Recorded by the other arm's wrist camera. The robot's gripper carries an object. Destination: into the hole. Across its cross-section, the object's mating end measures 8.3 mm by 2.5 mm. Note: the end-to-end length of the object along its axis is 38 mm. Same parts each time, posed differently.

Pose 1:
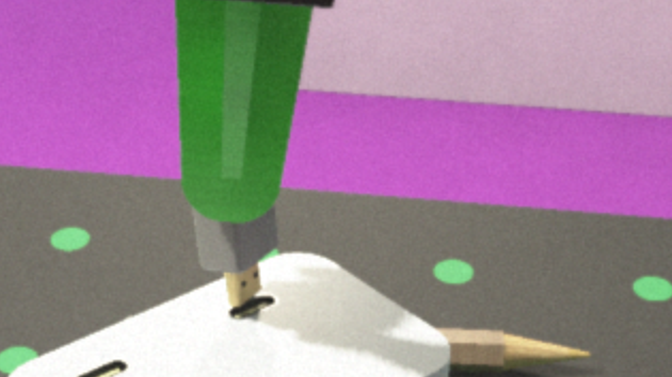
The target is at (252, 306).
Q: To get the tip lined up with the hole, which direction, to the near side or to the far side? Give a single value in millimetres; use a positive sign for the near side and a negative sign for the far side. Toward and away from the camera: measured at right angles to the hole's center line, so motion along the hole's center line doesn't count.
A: 1

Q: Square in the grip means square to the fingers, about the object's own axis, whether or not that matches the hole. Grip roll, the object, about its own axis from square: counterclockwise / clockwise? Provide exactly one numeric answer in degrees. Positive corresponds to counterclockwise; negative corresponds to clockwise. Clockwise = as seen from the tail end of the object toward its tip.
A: -28

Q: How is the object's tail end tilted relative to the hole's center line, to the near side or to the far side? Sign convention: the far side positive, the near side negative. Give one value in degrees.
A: 10

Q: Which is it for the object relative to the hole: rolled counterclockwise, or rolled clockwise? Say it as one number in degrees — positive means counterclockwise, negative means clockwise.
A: 19

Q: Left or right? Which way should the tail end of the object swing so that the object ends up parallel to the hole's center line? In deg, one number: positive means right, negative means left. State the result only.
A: 10

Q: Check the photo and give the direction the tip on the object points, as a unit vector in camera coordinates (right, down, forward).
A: [0.11, 0.92, 0.38]

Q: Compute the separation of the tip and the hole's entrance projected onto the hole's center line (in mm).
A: 1 mm

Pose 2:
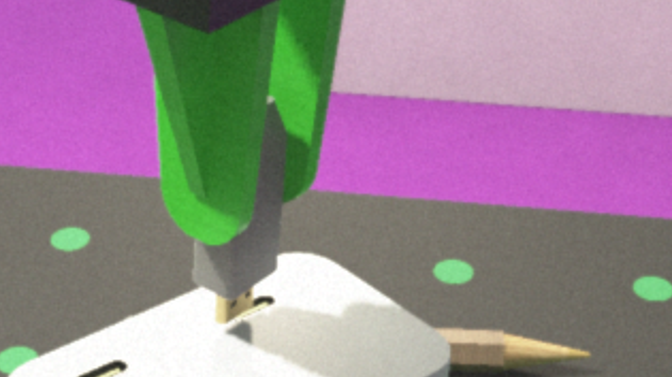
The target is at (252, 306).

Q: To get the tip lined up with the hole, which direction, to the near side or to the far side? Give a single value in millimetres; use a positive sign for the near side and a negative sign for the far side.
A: -4

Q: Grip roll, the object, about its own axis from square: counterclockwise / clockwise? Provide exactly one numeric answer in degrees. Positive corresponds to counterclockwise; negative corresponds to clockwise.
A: 0

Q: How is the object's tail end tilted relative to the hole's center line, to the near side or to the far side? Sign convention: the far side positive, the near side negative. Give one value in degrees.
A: 0

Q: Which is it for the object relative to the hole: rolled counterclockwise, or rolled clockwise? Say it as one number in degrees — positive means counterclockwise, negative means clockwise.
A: 11

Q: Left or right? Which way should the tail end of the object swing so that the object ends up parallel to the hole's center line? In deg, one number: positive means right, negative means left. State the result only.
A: 0

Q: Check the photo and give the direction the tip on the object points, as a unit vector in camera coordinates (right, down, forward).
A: [-0.06, 0.84, 0.54]

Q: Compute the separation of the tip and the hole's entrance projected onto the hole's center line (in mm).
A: 2 mm

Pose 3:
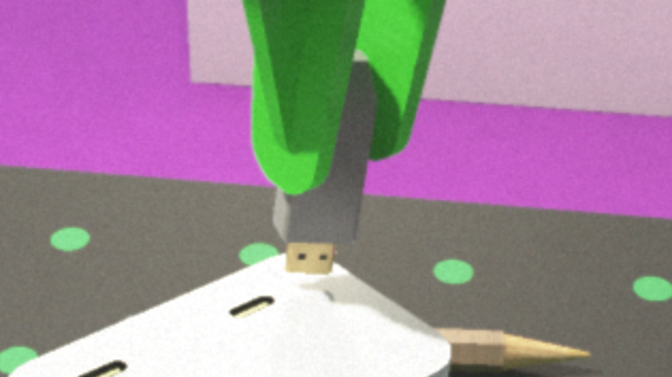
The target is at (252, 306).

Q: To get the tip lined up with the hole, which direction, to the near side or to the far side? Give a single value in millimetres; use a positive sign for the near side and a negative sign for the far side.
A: 8

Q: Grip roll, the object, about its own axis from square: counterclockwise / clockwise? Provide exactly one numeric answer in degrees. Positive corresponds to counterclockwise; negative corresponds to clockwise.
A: -28

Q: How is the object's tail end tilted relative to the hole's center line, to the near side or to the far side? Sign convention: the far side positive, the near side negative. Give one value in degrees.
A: 8

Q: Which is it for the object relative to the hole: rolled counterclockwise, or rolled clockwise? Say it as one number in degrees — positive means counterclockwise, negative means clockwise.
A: -28

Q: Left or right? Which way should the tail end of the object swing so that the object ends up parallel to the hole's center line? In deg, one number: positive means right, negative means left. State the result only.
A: -4

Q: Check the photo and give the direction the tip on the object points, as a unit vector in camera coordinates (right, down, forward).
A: [-0.13, 0.90, 0.42]

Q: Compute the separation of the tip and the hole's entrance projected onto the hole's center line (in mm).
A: 2 mm

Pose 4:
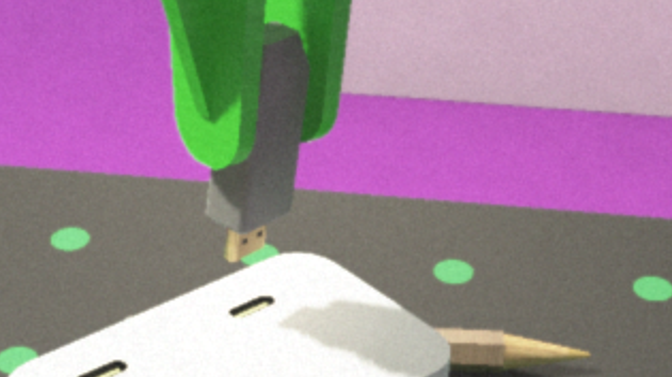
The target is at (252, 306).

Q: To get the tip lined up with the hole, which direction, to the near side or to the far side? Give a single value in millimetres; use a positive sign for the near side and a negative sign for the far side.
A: 0

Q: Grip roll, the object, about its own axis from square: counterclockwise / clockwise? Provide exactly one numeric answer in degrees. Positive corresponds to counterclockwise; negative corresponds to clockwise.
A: 10

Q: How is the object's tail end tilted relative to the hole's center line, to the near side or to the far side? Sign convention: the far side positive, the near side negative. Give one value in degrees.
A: 2

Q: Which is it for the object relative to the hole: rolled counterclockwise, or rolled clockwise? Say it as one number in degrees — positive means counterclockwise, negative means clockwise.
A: 9

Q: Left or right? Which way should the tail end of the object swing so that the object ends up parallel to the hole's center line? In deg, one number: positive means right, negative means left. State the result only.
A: -3

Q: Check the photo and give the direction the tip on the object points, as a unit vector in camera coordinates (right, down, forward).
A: [-0.11, 0.86, 0.50]

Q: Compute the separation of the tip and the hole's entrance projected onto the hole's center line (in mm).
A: 11 mm

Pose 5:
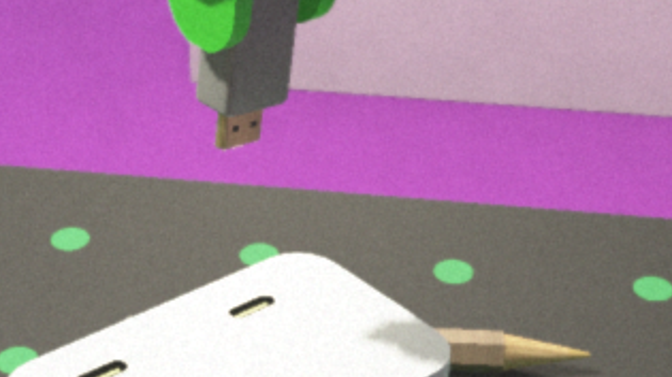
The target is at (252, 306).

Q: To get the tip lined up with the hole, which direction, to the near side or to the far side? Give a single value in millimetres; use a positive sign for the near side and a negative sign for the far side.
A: 1

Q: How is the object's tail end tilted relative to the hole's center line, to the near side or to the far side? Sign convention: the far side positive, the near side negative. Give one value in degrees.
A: 4

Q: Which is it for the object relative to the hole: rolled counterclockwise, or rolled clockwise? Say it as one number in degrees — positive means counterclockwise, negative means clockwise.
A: 0

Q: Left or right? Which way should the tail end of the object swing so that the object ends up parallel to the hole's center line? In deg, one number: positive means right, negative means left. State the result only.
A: -3

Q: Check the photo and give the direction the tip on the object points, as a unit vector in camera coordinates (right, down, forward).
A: [-0.11, 0.87, 0.47]

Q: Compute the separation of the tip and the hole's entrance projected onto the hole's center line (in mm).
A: 30 mm

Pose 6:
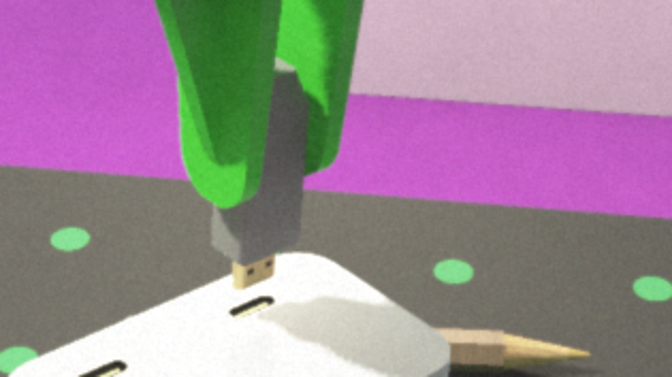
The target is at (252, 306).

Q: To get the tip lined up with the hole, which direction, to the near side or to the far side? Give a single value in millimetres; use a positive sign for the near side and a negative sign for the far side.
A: 0

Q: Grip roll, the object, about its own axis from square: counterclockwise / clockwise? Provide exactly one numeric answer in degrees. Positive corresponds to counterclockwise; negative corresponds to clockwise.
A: 0

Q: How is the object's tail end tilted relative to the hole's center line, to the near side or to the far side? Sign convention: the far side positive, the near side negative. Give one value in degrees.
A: 0

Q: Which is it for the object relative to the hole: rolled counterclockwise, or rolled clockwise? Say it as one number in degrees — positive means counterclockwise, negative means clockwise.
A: 0

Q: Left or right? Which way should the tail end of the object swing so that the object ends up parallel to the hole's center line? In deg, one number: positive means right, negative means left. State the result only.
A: 0

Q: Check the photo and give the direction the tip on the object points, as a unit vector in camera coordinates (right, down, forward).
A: [-0.06, 0.84, 0.54]

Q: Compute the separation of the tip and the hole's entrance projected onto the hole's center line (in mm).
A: 5 mm
